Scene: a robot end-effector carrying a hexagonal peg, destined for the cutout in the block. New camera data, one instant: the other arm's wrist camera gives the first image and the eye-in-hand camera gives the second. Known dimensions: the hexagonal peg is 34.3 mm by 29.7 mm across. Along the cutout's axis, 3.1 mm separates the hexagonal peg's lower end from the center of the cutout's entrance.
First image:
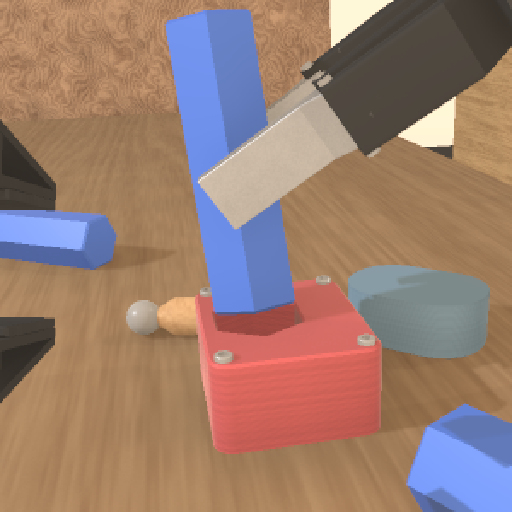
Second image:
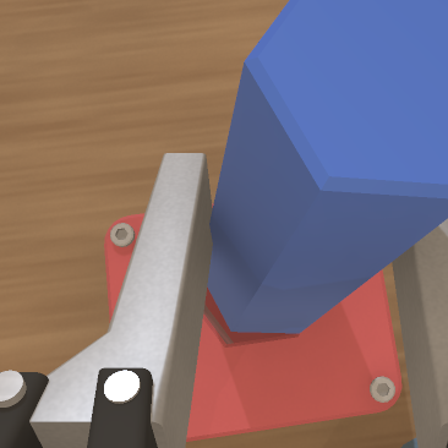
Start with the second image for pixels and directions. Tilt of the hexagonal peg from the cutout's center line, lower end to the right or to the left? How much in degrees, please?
Left, 11 deg

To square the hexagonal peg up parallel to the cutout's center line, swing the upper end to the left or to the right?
Left
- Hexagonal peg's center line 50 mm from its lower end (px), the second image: (303, 215)

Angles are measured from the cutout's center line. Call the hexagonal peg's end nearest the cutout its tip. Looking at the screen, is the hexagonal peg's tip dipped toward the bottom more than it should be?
Yes

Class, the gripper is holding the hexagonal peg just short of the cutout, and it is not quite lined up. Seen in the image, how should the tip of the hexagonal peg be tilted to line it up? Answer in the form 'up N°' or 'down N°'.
up 6°

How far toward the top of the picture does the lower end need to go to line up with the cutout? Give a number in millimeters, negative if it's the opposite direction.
-0.5
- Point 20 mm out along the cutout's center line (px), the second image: (247, 268)
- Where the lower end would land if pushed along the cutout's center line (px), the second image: (266, 276)
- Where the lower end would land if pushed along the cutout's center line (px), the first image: (256, 312)
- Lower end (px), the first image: (255, 305)
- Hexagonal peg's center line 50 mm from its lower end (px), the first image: (234, 172)
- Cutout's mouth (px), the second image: (253, 278)

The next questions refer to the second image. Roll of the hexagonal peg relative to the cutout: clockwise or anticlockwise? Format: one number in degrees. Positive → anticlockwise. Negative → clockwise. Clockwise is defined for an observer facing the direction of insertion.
-9
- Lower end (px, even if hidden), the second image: (265, 275)
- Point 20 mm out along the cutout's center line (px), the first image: (255, 265)

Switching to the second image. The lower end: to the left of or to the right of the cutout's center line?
Right

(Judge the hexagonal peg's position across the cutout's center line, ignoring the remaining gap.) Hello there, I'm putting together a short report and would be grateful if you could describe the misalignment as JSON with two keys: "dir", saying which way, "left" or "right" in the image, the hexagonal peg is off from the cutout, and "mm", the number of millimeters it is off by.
{"dir": "right", "mm": 3.4}
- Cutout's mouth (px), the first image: (257, 316)
